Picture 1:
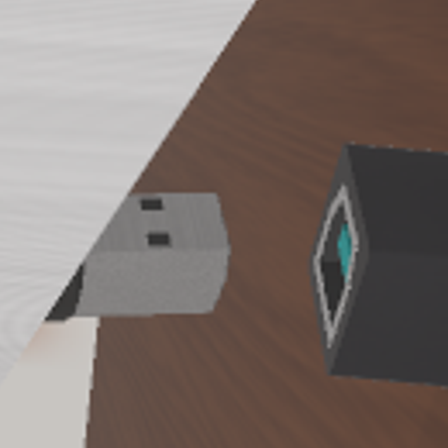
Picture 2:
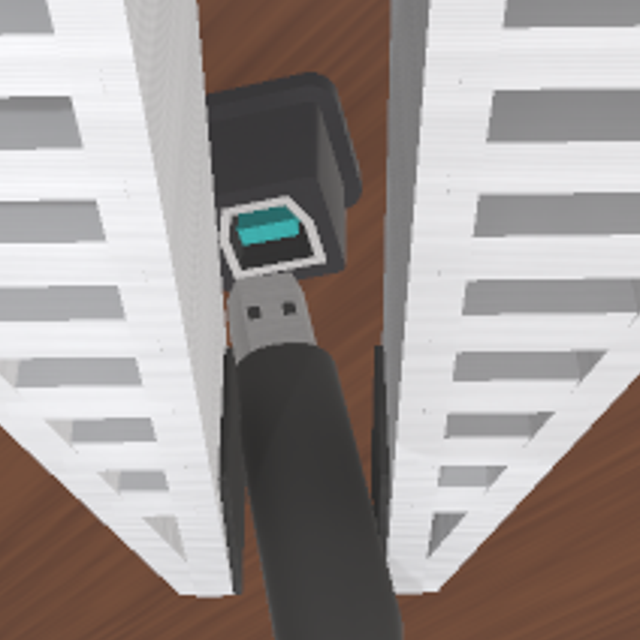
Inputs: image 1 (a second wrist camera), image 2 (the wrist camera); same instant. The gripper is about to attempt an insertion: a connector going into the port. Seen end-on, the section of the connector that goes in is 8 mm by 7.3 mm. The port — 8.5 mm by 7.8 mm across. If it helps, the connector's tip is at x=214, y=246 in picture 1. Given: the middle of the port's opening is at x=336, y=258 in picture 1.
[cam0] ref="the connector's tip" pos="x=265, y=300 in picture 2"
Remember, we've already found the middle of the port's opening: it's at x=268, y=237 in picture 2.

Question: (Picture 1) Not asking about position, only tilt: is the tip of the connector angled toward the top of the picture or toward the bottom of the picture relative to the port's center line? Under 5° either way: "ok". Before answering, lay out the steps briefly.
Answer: Tip at x=214, y=246
10 mm back along its center line: x=94, y=250
If it were straight, that would be at x=92, y=235
The difference has a component of 14.5 px toward the bottom of the picture
At about 12.29 px/mm, that's 14.5 / 12.29 = 1.2 mm
Its rear end leans asin(1.2 / 10) = 7° that way, so its tip points toward the top of the picture
So: Up

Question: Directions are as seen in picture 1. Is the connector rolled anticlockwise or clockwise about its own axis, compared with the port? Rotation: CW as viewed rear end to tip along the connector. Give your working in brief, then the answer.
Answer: Across its tip, its midline runs from x=205, y=207 to x=224, y=287
Matched to the port, that would run from x=203, y=215 to x=227, y=279
So it's rolled about 14° clockwise
So: Clockwise

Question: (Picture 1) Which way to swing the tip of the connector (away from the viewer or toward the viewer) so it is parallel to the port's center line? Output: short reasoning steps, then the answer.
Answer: If it were straight, the connector would be seen about 80° from end-on
It's seen about 73° from end-on
Its rear end leans 80 - 73 = 7° toward the viewer, so its tip points away from the viewer
So: Toward

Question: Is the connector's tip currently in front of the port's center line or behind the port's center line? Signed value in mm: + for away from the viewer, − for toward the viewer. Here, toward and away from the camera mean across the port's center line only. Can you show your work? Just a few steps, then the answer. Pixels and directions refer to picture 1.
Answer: Picture 1: tip at x=214, y=246, port at x=336, y=258
Picture 2: tip at x=265, y=300, port at x=268, y=237
Let g be the gap along the axis, d the offset away from picture 1's camera, and s the offset downward in picture 1
s ≈ 0.0 mm
In picture 1 it looks 9.6 mm out along the axis: 0.97 g + 0.24 d = 9.6
In picture 2 it looks 0.0 mm across the axis (right is positive): -0.54 d + 0.84 s = 0.0
Solving: g = 9.9 mm, d = 0.0 mm
So: 0.0
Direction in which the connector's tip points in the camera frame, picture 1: [0.99, -0.03, 0.10]
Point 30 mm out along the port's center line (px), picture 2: x=259, y=448
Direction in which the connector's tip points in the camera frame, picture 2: [-0.18, -0.75, 0.63]
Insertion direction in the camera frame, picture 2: [0.00, -0.79, 0.61]
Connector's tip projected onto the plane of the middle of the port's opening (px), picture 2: x=267, y=237
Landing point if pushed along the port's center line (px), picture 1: x=336, y=258

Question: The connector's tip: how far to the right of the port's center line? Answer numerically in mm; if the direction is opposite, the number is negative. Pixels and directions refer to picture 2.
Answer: 0.0

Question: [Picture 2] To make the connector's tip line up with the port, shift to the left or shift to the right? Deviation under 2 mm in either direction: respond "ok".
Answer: ok
